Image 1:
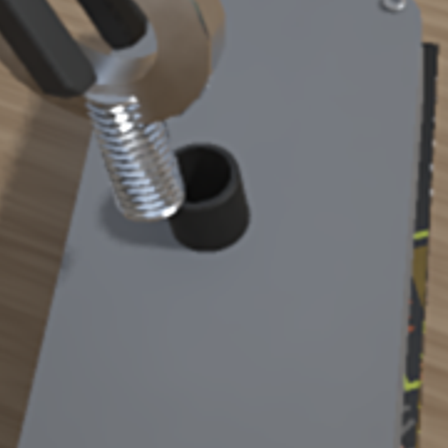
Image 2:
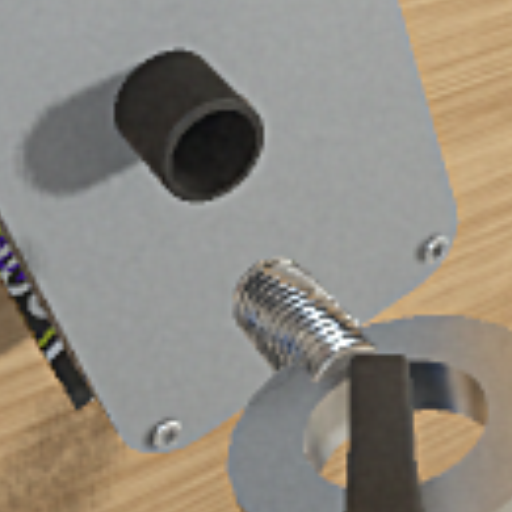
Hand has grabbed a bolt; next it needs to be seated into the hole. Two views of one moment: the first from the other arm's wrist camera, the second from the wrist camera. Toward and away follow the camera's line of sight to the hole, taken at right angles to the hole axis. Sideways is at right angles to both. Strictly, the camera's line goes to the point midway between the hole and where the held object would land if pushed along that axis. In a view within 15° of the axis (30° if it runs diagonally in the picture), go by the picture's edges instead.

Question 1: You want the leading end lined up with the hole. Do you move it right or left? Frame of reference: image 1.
Right
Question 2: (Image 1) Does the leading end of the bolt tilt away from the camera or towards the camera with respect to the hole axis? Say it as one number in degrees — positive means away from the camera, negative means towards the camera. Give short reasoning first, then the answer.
If it were straight, the bolt would be seen about 36° from end-on
It's seen about 49° from end-on
Its back end leans 49 - 36 = 13° away from the camera, so its leading end points towards the camera
Answer: -13
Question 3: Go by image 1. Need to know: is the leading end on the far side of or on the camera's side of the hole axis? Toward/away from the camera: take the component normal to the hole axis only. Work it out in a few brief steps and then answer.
Image 1: leading end at (151, 200), hole at (197, 175)
Image 2: leading end at (271, 296), hole at (214, 152)
Let g be the gap along the axis, d the offset away from image 1's camera, and s the offset to the right in image 1
s ≈ -7.7 mm
In image 1 it looks -1.8 mm out along the axis: 0.6 g + 0.8 d + 0.03 s = -1.8
In image 2 it looks 16.2 mm out along the axis: 0.67 g - 0.74 d - 0.1 s = 16.2
Solving: g = 11.4 mm, d = -10.5 mm
Answer: Camera's side
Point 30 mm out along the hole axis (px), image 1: (160, 52)
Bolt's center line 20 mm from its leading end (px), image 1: (120, 93)
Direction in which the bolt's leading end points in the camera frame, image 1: [0.01, 0.69, 0.72]
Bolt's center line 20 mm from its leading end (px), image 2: (345, 382)
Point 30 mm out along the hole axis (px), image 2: (352, 301)
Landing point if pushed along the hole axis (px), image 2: (224, 241)
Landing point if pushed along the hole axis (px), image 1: (166, 241)
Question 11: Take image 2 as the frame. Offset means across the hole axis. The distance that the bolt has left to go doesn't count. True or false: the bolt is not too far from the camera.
False
